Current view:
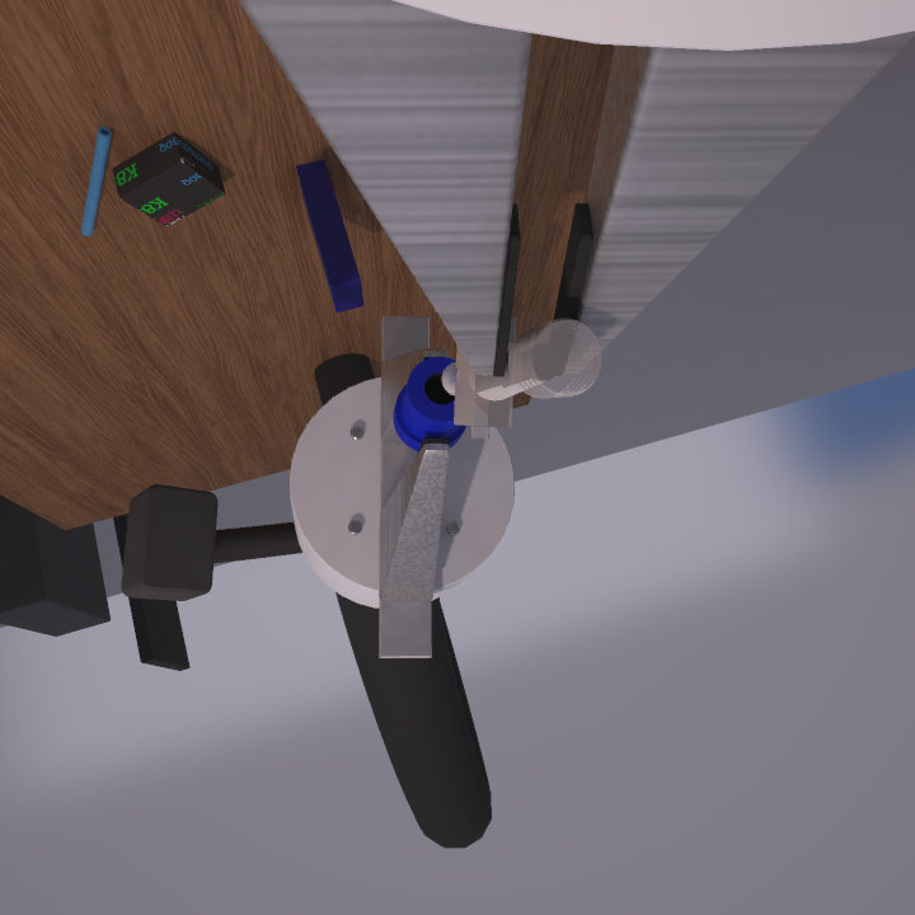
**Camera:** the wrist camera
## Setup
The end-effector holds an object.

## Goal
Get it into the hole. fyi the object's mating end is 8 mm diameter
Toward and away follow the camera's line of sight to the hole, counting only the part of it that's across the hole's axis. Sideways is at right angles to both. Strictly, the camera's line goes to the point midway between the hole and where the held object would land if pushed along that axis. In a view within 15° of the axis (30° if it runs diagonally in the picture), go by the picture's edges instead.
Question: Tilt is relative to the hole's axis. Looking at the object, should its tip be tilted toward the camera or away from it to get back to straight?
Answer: toward
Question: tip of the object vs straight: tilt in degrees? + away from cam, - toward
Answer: +16°
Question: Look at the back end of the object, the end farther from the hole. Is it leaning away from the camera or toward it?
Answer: Toward it
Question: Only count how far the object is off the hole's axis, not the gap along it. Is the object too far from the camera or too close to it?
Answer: Too close to the camera, by 1.2 mm.
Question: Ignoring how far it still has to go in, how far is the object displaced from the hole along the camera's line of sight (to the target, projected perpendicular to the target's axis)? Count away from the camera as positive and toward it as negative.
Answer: -1.2 mm
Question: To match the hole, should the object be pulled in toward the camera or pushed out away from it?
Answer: Pushed out
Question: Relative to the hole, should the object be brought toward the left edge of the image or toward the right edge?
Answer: It should be brought toward the left edge.
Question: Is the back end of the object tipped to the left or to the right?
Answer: right
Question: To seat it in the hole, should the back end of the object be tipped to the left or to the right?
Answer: left
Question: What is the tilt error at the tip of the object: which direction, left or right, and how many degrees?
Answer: Left, 9°
